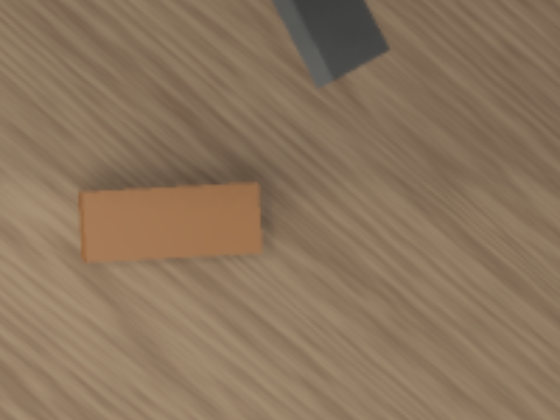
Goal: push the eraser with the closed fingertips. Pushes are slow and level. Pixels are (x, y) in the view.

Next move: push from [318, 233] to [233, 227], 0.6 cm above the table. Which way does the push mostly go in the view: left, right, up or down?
left

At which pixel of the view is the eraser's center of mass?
[169, 222]

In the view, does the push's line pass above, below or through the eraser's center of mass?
Through it

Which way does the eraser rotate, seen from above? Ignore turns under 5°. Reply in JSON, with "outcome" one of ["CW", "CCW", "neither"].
{"outcome": "neither"}
